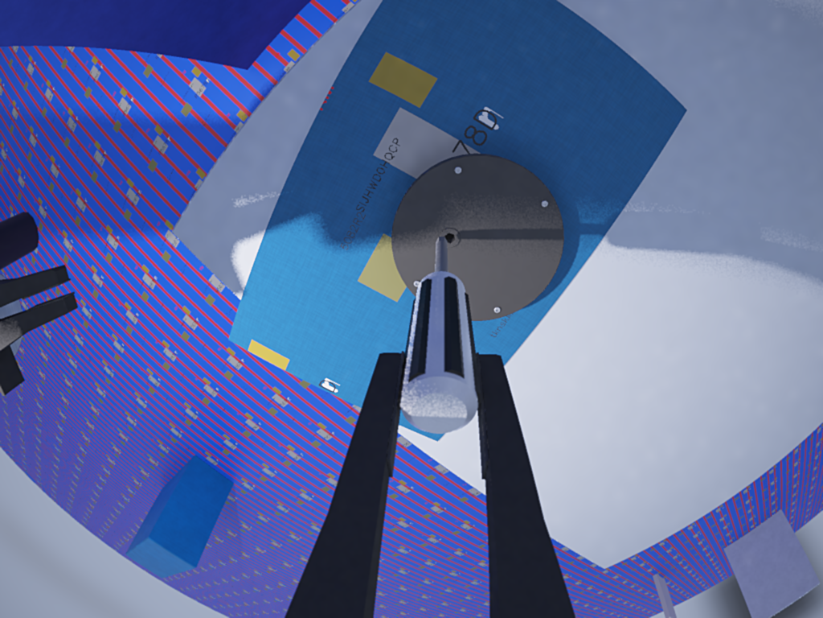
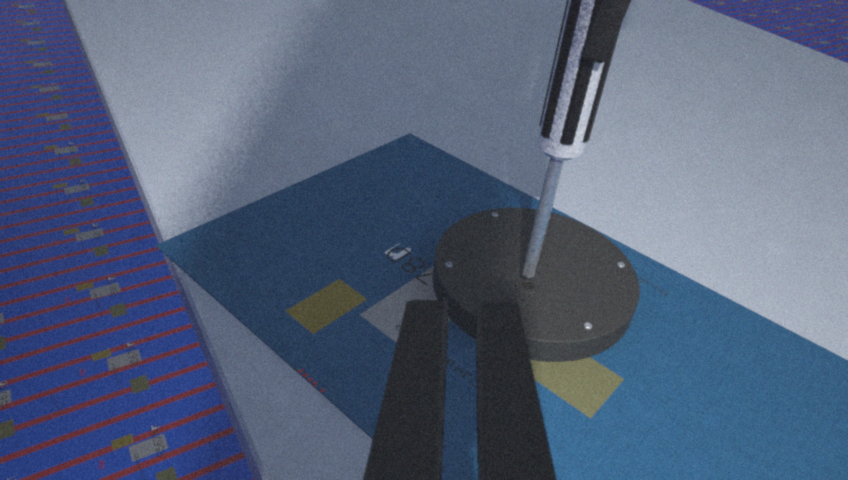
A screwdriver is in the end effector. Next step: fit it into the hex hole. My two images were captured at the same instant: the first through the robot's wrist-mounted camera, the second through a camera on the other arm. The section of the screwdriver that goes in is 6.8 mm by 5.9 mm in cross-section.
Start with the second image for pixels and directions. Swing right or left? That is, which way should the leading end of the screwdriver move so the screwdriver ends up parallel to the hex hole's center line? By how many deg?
0°
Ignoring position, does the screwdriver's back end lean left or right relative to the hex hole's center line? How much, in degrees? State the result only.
0°
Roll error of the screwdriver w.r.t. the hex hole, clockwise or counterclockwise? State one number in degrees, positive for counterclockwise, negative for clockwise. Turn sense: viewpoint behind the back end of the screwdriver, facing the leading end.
19
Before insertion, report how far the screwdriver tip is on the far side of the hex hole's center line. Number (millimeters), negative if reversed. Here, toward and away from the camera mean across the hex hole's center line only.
-5.5
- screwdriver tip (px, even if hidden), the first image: (441, 241)
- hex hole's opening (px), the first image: (449, 238)
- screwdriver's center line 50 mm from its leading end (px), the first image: (441, 270)
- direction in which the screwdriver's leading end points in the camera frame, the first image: [0.06, -0.46, 0.89]
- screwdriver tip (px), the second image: (528, 274)
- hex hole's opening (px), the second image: (527, 285)
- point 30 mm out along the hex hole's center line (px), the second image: (538, 241)
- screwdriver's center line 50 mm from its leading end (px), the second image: (547, 196)
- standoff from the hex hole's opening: 11.8 mm
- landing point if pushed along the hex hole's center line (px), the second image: (524, 290)
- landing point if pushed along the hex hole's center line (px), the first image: (441, 235)
